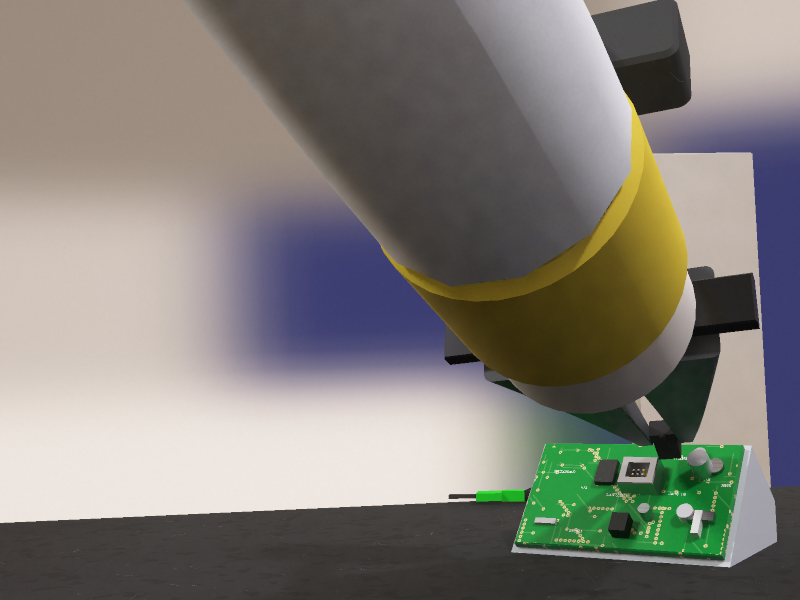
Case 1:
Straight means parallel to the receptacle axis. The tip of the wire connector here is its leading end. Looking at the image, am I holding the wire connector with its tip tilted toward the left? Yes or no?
Yes
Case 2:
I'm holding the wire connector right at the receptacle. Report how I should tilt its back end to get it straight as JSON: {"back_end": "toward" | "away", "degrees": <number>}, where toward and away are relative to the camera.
{"back_end": "away", "degrees": 2.7}
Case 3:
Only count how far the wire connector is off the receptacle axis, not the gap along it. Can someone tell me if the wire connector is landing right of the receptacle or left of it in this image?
It's landing right of it.
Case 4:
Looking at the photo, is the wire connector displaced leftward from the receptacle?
No
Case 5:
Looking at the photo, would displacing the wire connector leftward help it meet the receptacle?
Yes
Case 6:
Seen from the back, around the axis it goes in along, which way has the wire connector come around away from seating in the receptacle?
Counterclockwise
